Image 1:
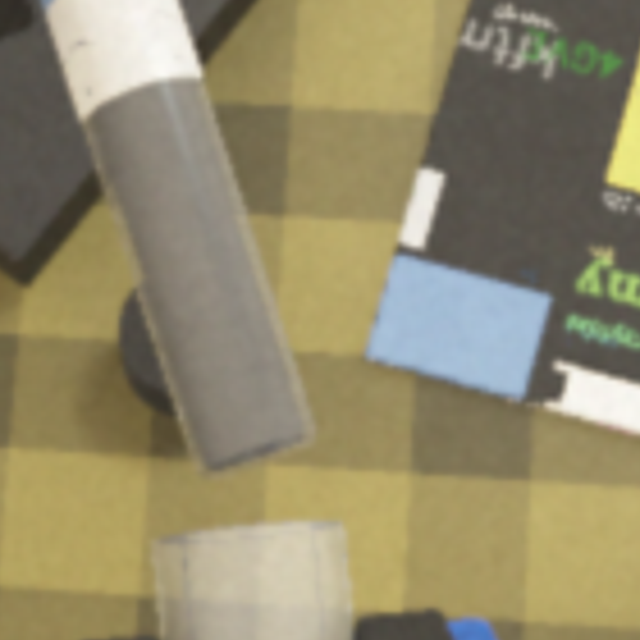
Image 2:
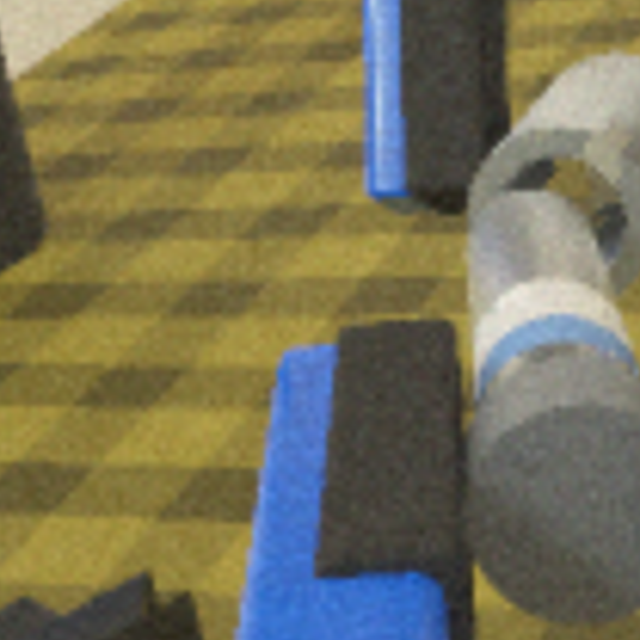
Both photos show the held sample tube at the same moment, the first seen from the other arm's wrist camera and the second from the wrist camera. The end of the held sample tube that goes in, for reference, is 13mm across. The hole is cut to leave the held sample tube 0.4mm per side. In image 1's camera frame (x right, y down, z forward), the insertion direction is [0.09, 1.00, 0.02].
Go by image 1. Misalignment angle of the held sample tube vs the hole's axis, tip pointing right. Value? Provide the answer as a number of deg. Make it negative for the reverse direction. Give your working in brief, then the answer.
Tip at (259, 462)
30 mm back along its center line: (168, 184)
If it were straight, that would be at (233, 171)
The difference has a component of 64.9 px left
At about 9.75 px/mm, that's 64.9 / 9.75 = 6.7 mm
Its back end leans asin(6.7 / 30) = 13° that way, so its tip points right
Final answer: +13
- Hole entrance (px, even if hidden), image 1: (247, 532)
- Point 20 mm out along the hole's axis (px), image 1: (229, 337)
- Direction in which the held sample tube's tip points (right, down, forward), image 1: [0.31, 0.95, 0.03]
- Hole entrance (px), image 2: (560, 221)
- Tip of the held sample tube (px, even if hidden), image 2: (530, 250)
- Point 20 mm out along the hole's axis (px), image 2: (525, 275)
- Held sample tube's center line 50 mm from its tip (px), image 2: (558, 394)
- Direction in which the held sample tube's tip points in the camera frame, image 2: [0.04, -0.30, 0.95]
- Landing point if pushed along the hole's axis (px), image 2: (542, 232)
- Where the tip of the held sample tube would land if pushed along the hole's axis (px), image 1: (266, 531)
